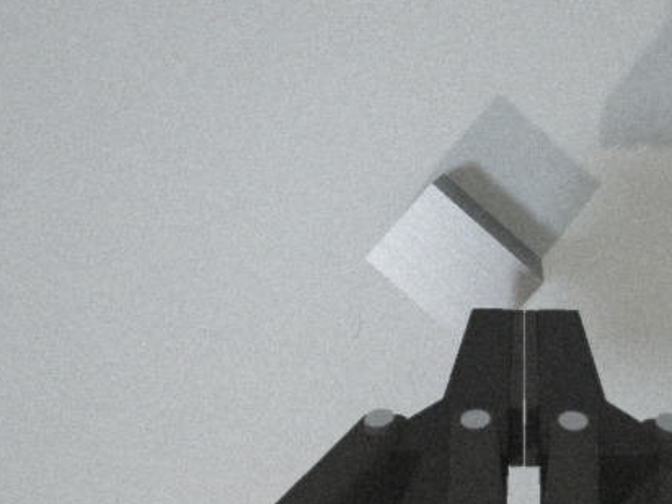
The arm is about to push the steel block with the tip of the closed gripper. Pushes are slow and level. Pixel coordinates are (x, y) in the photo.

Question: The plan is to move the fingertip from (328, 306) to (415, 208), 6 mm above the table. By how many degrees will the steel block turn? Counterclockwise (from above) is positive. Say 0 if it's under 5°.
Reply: -53
